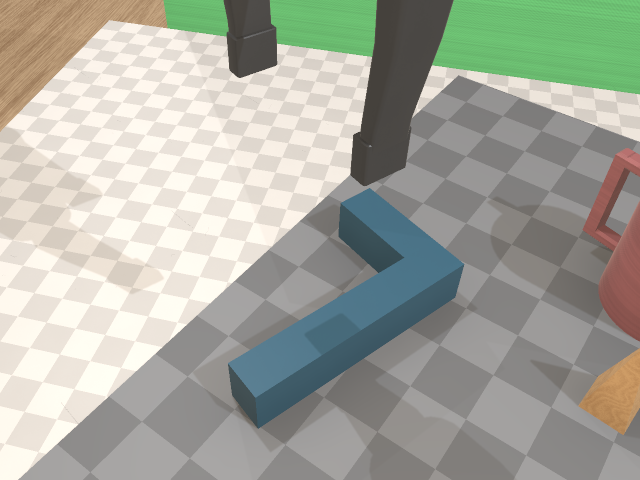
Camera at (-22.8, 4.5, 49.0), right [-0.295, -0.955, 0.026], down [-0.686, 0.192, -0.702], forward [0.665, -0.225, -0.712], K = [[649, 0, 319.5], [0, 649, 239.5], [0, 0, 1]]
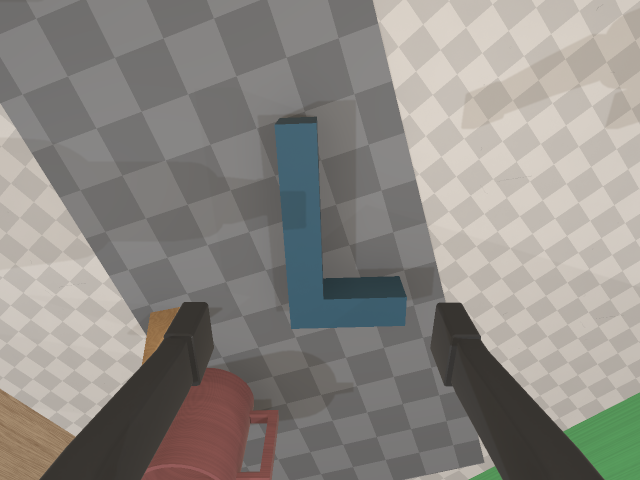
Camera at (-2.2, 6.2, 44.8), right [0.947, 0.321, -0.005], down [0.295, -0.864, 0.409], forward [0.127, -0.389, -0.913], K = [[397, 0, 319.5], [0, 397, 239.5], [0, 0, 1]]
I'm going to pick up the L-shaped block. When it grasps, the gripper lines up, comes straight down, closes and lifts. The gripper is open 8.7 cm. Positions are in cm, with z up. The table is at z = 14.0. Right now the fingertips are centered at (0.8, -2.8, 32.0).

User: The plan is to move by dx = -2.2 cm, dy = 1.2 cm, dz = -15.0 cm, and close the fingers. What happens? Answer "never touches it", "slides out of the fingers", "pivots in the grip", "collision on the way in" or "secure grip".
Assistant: secure grip

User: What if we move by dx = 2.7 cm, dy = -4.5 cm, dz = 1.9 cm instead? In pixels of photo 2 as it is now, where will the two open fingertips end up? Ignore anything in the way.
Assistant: (241, 459) and (457, 459)

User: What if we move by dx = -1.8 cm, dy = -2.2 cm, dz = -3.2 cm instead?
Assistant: (181, 310) and (361, 311)
